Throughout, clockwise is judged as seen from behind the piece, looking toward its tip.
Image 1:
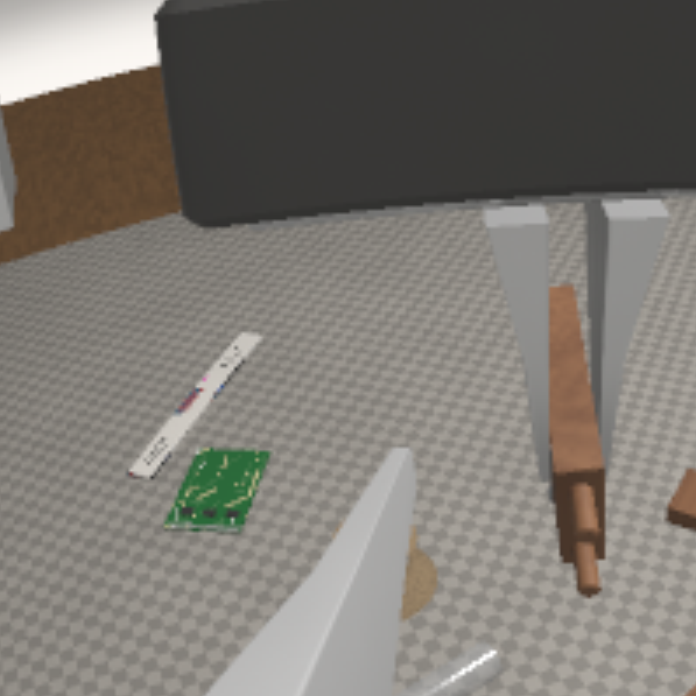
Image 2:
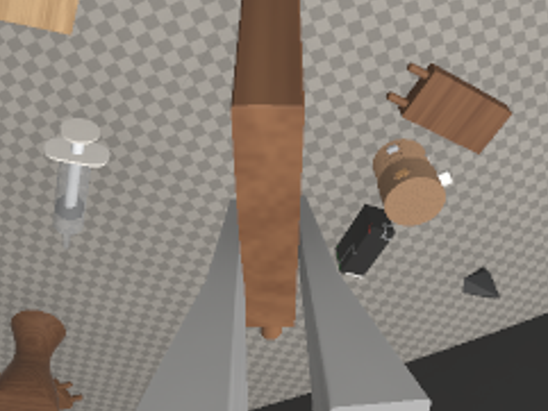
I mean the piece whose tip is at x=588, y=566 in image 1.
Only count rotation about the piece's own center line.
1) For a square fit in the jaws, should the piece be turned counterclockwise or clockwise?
counterclockwise
